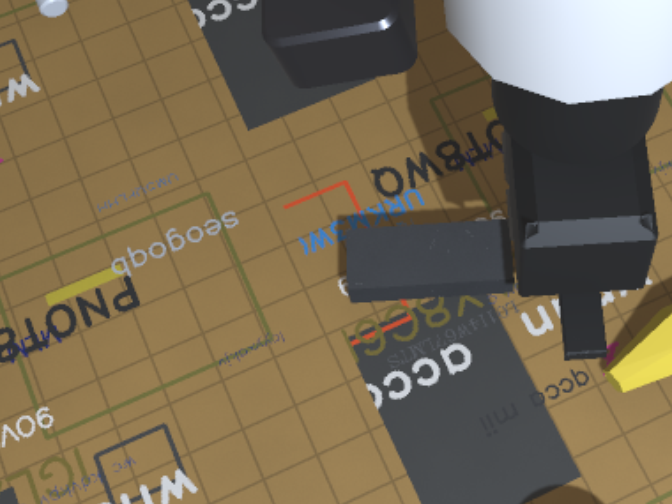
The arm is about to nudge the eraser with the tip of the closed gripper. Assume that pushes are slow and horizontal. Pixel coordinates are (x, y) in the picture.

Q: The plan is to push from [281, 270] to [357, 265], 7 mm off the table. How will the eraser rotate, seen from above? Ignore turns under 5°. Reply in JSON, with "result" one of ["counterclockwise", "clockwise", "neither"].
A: {"result": "neither"}

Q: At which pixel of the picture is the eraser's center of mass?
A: [430, 261]

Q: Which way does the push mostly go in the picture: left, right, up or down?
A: right
